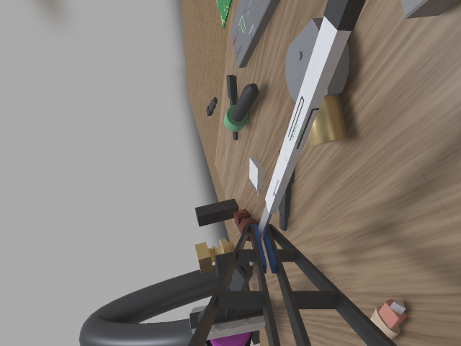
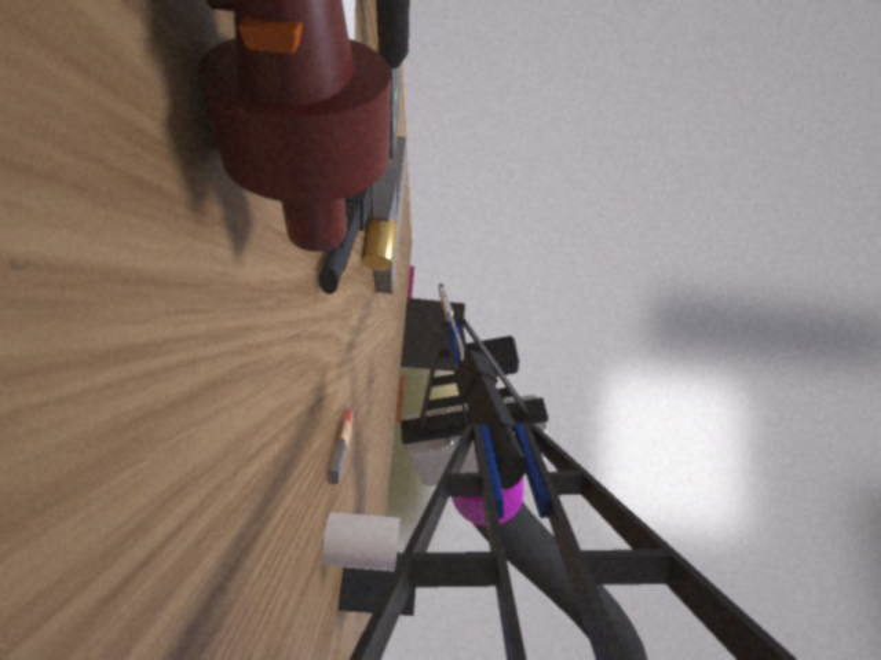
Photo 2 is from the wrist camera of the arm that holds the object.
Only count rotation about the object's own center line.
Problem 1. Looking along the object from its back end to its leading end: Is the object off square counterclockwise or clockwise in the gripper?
clockwise
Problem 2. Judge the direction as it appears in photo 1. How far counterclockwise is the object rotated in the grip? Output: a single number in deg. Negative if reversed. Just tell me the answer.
+29
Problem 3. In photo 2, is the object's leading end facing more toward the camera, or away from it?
away
